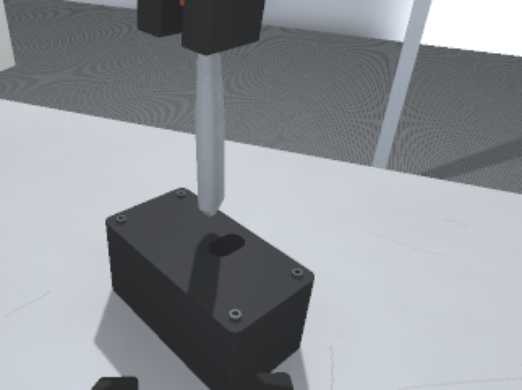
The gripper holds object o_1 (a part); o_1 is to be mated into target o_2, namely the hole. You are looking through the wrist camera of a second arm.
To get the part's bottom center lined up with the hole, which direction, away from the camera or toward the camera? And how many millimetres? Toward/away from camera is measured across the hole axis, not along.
Toward, 10.2 mm
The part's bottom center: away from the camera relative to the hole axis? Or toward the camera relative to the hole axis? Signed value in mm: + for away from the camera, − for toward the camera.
10.2
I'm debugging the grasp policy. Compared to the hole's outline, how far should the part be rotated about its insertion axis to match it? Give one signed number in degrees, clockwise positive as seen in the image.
24.4°
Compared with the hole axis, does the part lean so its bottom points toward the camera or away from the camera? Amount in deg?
Away, 2.7°
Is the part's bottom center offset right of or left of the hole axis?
Left
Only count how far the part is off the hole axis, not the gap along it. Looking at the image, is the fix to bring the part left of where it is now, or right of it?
The fix is to bring it right.
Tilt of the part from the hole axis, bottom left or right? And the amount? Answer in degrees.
Right, 3.0°
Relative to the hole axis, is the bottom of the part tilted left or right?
Right
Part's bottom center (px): [211, 209]
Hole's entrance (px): [226, 244]
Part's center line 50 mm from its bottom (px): [209, 88]
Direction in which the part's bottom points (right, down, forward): [0.00, 0.82, 0.58]
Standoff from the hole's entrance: 8.9 mm
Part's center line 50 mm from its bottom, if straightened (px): [217, 86]
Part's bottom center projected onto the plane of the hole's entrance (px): [210, 228]
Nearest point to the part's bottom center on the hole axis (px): [228, 226]
